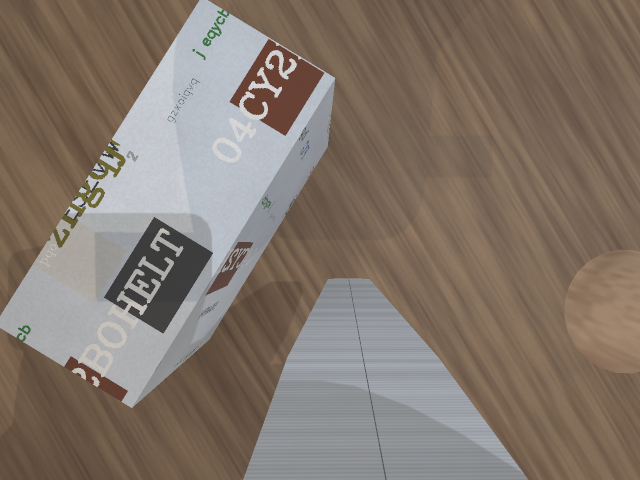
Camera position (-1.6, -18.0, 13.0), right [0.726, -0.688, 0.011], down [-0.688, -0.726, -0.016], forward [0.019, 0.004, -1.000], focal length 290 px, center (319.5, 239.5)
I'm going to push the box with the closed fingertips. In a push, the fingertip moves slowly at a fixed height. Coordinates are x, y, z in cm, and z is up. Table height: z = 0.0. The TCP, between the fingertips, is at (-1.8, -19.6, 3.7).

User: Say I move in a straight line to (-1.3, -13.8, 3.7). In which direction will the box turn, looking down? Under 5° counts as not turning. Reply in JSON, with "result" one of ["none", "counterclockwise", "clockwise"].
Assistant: {"result": "counterclockwise"}
